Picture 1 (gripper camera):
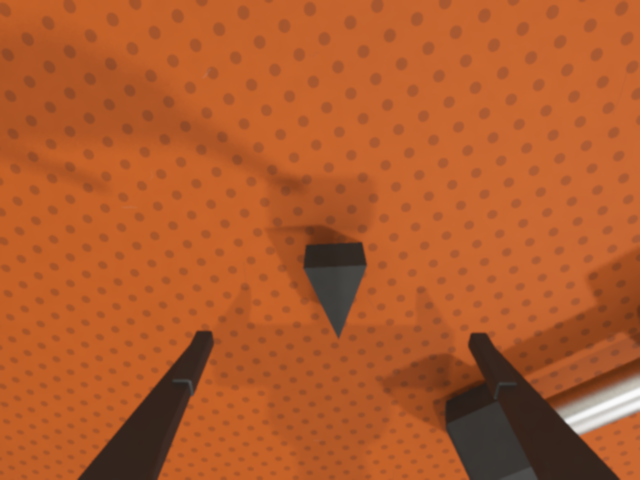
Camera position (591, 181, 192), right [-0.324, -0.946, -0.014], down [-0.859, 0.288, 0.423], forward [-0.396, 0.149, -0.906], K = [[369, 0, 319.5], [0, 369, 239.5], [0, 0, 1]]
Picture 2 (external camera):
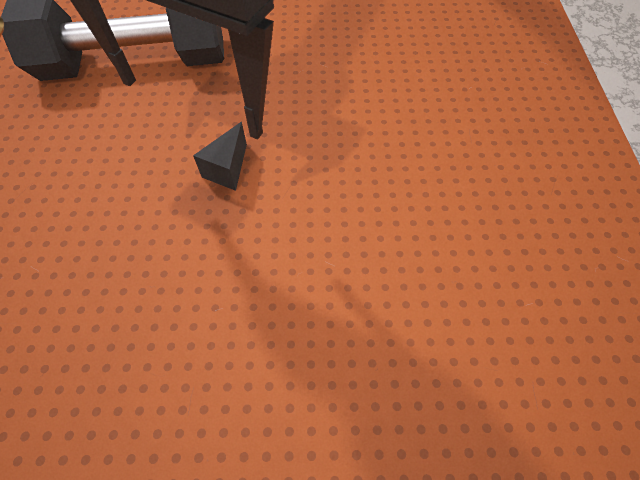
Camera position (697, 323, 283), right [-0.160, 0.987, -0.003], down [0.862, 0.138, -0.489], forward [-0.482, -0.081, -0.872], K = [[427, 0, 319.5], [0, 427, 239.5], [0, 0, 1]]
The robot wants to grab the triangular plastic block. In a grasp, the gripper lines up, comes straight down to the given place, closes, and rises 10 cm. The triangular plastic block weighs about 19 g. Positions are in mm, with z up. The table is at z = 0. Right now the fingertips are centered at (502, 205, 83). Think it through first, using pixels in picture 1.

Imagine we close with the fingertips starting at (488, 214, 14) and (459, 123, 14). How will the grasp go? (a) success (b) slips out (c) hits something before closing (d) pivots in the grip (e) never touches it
Open fingertips: (328, 279) and (499, 277)
Their height above the table: 14 mm
Way in: a finger hits the triangular plastic block at (317, 288).
Answer: c
